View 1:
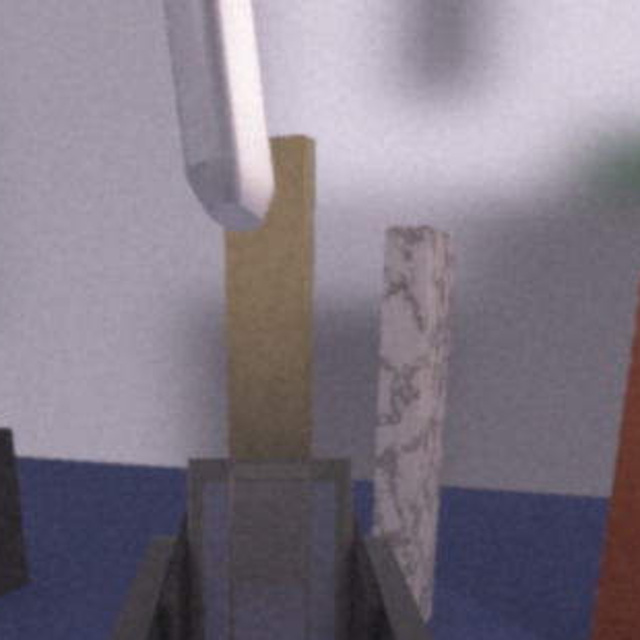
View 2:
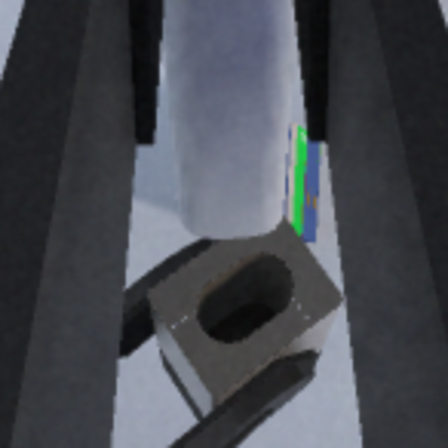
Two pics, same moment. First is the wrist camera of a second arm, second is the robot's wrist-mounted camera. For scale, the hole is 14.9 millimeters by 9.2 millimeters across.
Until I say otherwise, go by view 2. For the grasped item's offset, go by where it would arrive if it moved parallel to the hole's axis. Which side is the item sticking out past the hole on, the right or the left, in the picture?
left
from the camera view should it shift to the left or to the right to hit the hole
to the right
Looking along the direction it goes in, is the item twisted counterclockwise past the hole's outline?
No.
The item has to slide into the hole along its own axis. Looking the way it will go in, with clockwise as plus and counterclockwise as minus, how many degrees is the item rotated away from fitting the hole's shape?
+32.2°
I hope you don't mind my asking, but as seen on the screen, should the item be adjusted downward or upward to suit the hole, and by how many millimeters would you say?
Downward, 3 mm
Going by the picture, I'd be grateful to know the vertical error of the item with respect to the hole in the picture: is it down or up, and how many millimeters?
Up, 3 mm
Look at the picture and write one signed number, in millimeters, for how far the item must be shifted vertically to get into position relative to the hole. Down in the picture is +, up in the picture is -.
+3 mm
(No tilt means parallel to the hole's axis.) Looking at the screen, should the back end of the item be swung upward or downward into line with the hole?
downward
